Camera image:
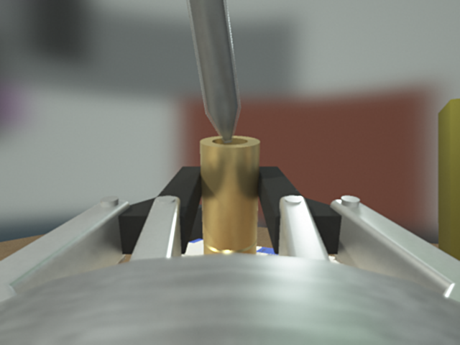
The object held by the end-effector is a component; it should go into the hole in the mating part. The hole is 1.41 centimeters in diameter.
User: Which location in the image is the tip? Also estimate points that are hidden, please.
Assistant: (228, 141)

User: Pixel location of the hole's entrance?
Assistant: (230, 141)

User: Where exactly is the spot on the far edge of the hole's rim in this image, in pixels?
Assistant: (229, 137)

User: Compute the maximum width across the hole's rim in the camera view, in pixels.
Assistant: 36

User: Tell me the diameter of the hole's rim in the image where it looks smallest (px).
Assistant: 7

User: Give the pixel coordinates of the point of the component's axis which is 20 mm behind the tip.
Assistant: (219, 87)

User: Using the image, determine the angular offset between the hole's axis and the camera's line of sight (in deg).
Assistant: 79

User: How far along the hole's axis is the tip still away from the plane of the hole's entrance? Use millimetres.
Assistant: 0.4 mm

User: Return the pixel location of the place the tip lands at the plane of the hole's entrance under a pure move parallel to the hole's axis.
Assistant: (228, 142)

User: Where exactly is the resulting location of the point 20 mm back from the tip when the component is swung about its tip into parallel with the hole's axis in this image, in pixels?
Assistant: (227, 86)

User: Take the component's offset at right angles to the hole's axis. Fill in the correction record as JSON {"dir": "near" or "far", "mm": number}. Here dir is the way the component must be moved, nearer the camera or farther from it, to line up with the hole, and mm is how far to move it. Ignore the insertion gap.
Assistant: {"dir": "far", "mm": 3.4}

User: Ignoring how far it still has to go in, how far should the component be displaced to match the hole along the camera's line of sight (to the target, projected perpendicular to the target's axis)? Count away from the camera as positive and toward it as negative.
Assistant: +3.4 mm

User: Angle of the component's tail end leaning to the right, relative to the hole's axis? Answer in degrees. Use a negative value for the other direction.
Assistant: -8

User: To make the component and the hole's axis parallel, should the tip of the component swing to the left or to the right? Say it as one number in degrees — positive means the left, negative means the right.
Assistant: +8

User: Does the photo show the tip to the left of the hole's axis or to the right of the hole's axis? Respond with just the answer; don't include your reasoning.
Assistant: left
